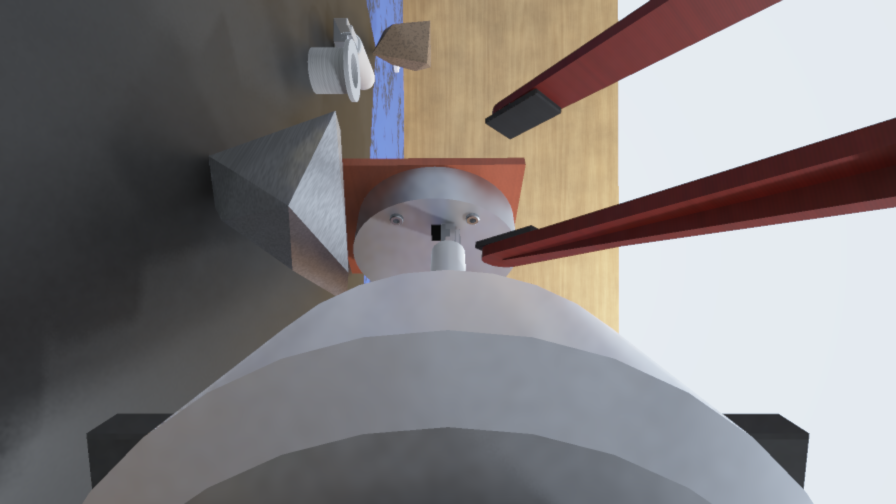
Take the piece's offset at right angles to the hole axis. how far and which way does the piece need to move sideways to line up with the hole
4.6 mm left

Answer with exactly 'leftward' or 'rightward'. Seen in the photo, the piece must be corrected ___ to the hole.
leftward

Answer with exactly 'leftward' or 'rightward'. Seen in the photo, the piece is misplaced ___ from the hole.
rightward

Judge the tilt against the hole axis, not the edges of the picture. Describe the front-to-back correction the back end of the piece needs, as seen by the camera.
Leaning away from the camera

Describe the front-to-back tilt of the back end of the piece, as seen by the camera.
Leaning toward the camera

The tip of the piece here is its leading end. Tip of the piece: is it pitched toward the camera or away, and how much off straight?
Away, 14°

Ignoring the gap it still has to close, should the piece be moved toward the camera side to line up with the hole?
No
